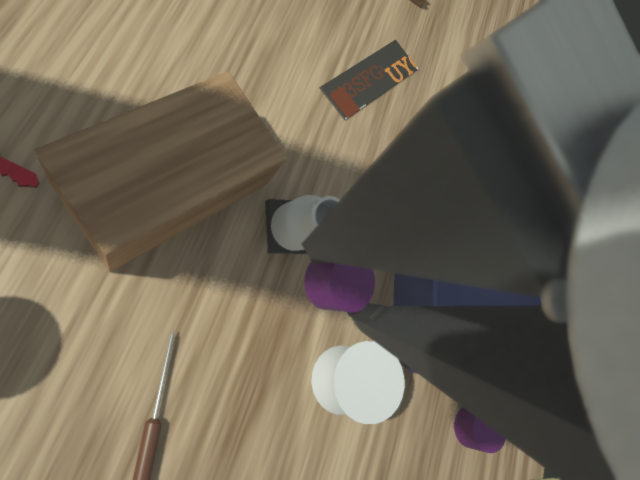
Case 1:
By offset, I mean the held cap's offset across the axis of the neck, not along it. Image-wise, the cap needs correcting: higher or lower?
Higher

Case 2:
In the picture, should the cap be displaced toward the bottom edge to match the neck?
No

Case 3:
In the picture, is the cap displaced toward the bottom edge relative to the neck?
Yes

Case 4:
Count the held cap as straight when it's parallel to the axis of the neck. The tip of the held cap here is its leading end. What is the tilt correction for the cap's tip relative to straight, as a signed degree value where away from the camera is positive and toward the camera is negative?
+15.4°

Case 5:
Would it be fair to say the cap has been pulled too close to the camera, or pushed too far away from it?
pulled

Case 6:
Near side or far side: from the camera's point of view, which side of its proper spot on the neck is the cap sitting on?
Near side

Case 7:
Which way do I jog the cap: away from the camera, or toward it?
away
